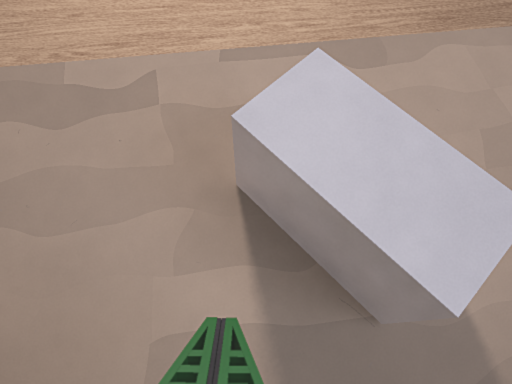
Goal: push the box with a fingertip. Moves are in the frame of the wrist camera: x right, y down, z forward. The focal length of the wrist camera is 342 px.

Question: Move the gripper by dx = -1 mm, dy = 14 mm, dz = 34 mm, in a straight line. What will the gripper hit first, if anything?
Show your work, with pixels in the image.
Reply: Path of the gripper's tip: (221, 329) to (227, 330)
Height above the table: 68 mm to 31 mm
Nothing is in the way.
Answer: Nothing
